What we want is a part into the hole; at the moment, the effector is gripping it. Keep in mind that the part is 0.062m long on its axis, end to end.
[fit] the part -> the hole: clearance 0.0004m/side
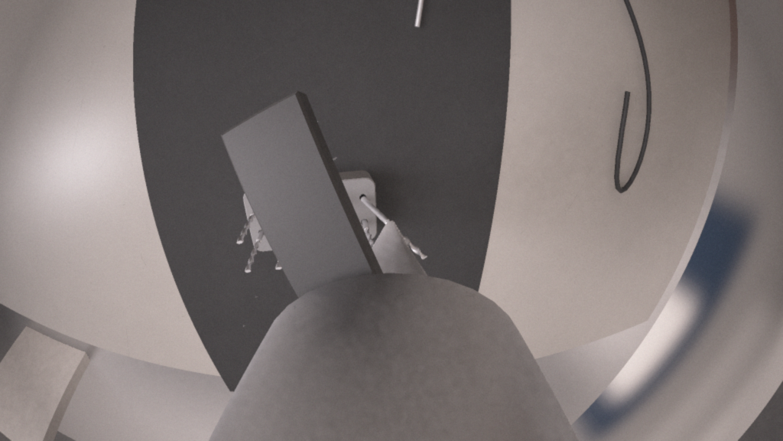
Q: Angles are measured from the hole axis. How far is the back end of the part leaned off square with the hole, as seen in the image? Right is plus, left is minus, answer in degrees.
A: 18°
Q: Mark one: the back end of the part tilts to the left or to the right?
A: right
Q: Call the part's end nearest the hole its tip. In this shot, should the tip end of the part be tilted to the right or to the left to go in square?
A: It should be tilted to the right.
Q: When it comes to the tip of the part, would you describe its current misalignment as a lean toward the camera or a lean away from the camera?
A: Toward
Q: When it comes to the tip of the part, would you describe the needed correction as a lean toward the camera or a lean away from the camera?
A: Away
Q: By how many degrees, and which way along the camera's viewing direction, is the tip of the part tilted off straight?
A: 22° toward the camera
